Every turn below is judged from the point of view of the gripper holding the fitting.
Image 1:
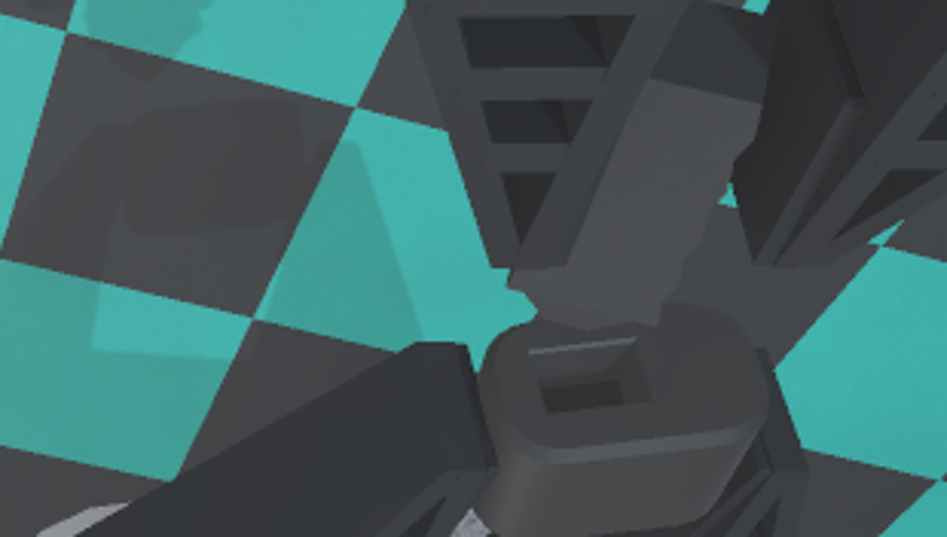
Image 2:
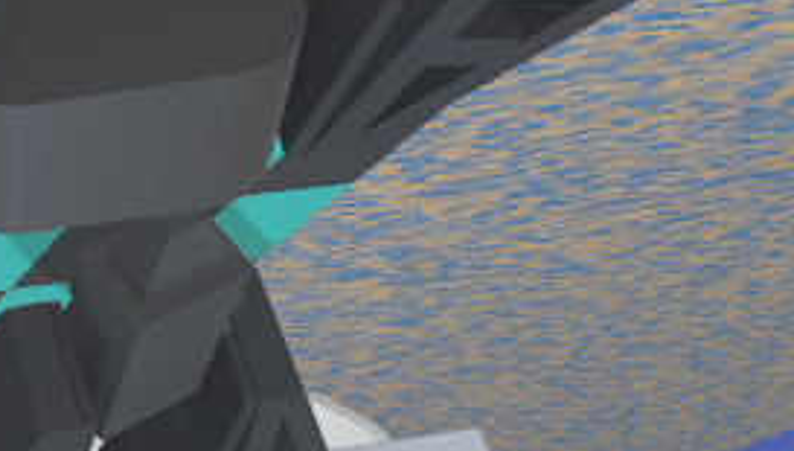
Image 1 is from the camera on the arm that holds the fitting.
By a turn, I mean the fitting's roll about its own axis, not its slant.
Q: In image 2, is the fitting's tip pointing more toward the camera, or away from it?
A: Toward
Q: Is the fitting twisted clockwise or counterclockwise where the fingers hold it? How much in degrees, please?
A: 20 degrees clockwise
